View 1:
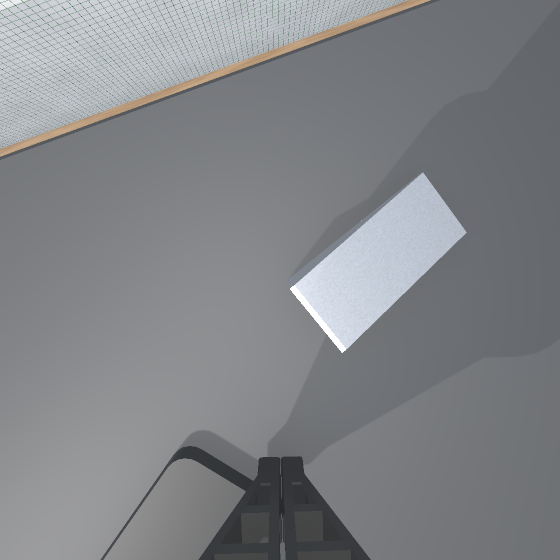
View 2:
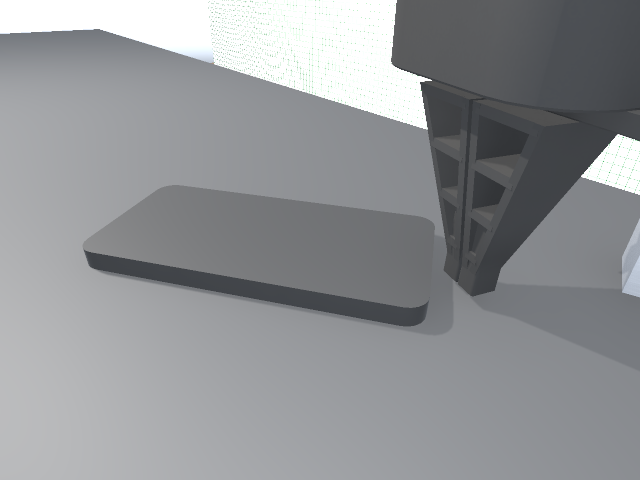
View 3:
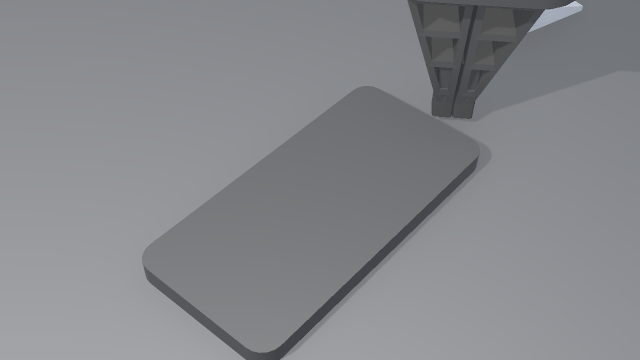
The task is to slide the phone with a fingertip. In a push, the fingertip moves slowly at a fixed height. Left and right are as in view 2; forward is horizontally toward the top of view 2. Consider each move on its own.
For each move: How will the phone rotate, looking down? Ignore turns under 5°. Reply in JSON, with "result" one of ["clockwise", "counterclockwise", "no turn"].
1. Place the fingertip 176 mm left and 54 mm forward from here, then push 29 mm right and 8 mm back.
{"result": "no turn"}
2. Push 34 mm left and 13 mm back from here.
{"result": "clockwise"}
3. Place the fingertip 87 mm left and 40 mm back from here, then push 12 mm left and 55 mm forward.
{"result": "clockwise"}
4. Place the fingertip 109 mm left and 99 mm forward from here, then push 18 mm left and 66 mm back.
{"result": "counterclockwise"}
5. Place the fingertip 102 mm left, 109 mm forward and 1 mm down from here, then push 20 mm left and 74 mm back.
{"result": "counterclockwise"}
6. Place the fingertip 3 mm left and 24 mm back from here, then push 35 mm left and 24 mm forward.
{"result": "no turn"}
